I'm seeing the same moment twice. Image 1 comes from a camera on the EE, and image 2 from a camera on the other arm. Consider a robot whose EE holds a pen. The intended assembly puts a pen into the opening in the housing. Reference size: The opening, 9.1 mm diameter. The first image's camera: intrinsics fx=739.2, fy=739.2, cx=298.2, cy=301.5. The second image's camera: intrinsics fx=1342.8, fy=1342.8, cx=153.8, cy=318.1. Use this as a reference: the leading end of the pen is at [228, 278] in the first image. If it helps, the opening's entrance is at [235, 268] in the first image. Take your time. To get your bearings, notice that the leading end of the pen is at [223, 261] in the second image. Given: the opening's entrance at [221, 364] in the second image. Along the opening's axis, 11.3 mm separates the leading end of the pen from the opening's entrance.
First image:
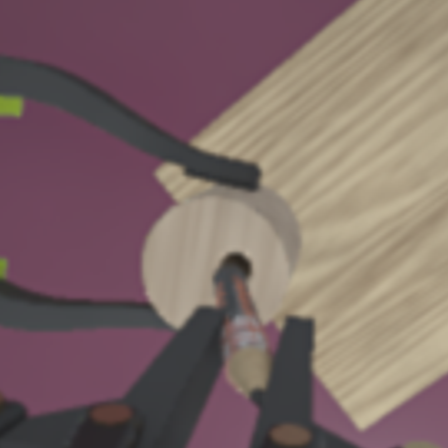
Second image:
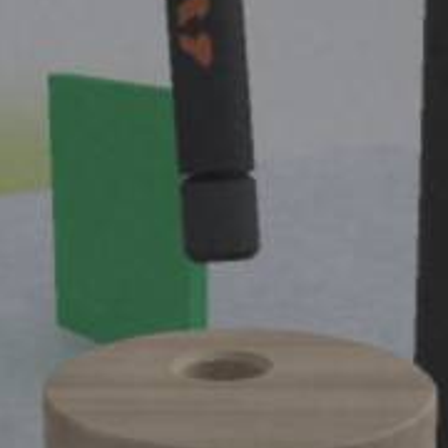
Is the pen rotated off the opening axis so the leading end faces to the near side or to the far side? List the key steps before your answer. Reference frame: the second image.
If it were straight, the pen would be seen about 77° from end-on
It's seen about 89° from end-on
Its tail end leans 89 - 77 = 12° to the far side, so its leading end points to the near side
Answer: Near side
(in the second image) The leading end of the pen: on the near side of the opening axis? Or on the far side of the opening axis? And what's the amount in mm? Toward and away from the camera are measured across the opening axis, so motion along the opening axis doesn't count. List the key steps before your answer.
The second image: leading end at [223, 261], opening at [221, 364]
The first image: leading end at [228, 278], opening at [235, 268]
Let g be the gap along the axis, d the offset away from the second image's camera, and s the offset to the right in the second image
s ≈ 0.2 mm
In the second image it looks 10.8 mm out along the axis: 0.95 g + 0.3 d = 10.8
In the first image it looks 0.1 mm across the axis (right is positive): 0.89 d + 0.46 s = 0.1
Solving: g = 11.4 mm, d = 0.0 mm
Answer: 0.0 mm
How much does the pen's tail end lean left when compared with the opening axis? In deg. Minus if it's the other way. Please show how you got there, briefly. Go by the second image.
Leading end at [223, 261]
20 mm back along its center line: [209, 68]
If it were straight, that would be at [222, 67]
The difference has a component of 13.9 px left
At about 9.82 px/mm, that's 13.9 / 9.82 = 1.4 mm
Its tail end leans asin(1.4 / 20) = 4° that way, so its leading end points right
Answer: 4
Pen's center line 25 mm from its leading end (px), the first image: [233, 299]
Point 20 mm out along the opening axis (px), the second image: [221, 178]
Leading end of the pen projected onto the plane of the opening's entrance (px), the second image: [223, 364]
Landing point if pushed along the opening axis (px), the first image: [235, 269]
